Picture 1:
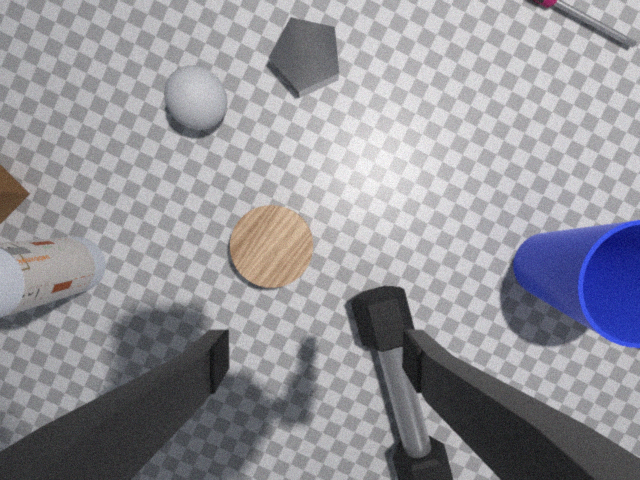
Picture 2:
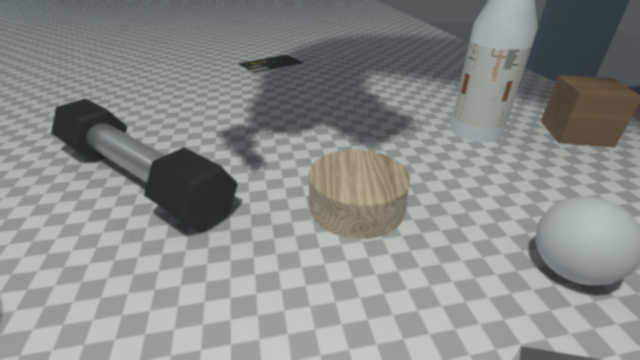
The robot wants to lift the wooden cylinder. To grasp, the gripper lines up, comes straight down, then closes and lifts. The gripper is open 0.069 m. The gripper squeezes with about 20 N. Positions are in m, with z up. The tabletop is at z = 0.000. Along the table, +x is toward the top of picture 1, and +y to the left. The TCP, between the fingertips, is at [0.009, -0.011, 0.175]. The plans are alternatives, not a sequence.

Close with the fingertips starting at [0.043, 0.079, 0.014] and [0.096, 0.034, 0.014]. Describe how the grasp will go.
The fingers miss it, and close on air.

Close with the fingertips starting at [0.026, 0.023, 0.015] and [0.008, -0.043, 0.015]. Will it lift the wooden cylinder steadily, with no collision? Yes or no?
No

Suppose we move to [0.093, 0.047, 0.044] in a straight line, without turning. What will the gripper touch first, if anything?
Nothing
